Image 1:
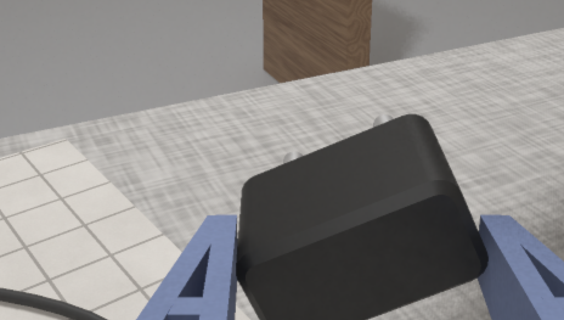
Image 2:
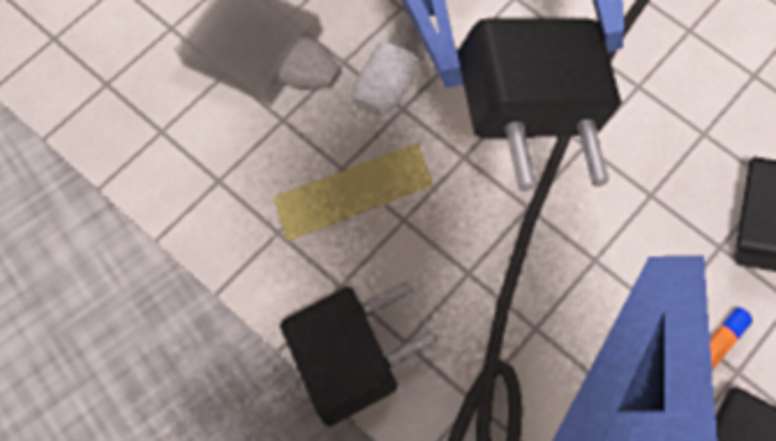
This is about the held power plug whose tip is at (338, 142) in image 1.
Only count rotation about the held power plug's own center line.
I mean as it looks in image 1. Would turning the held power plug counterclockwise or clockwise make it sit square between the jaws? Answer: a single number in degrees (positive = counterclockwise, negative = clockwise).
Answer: -24.5
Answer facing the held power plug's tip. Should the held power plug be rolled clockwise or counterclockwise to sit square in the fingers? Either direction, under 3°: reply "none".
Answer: counterclockwise
